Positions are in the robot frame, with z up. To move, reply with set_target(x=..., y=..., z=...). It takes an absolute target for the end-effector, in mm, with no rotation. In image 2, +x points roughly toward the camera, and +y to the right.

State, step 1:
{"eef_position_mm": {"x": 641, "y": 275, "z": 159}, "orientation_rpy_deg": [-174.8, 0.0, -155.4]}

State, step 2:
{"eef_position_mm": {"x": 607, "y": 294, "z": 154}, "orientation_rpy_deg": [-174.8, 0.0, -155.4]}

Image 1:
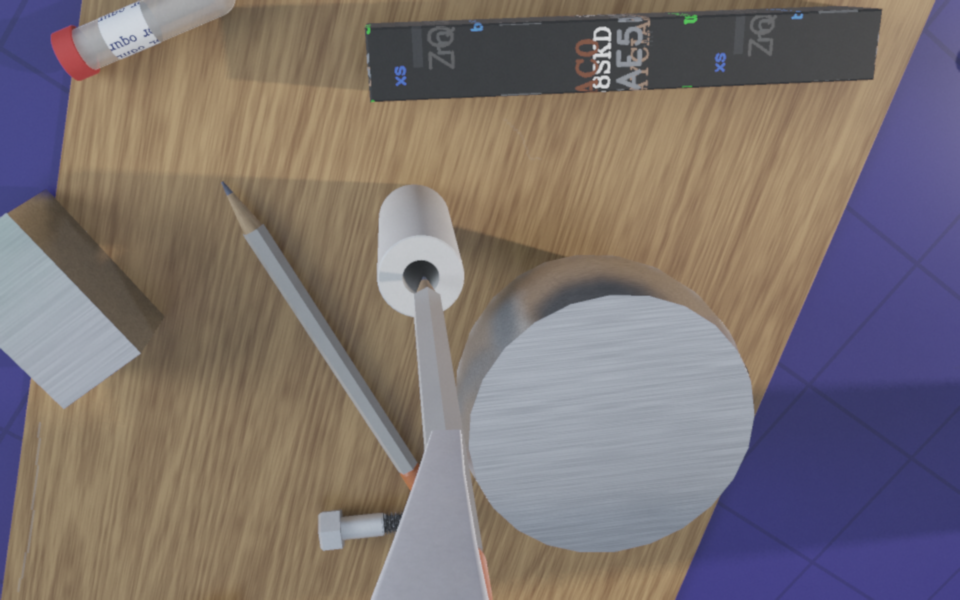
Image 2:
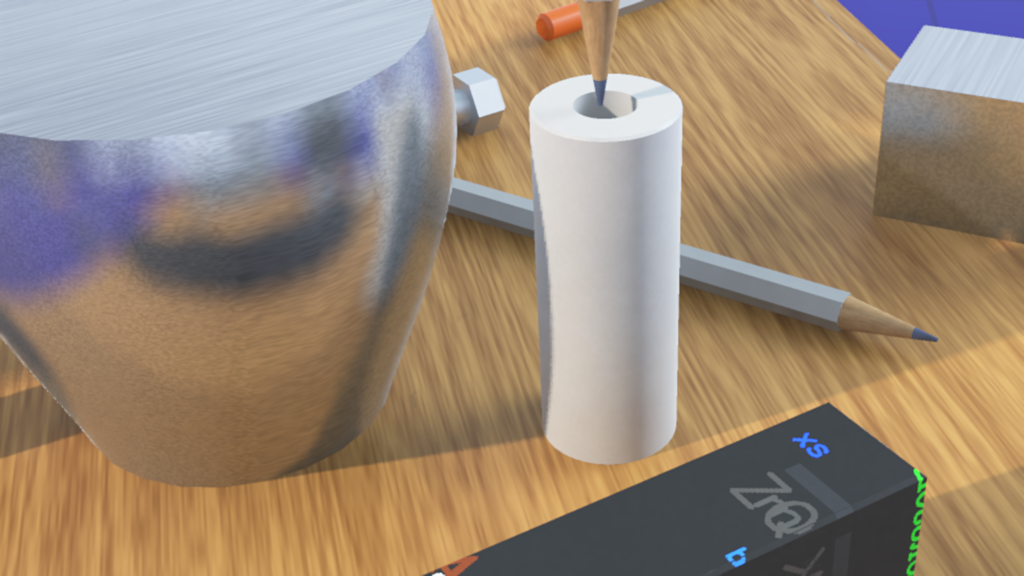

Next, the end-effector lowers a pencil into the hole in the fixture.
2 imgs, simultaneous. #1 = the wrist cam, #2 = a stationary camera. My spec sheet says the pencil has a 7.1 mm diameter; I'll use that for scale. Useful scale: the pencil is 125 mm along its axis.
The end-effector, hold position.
set_target(x=607, y=294, z=154)
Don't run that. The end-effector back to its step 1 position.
set_target(x=641, y=275, z=159)
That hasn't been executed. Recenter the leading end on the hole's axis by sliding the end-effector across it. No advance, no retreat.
set_target(x=607, y=295, z=154)
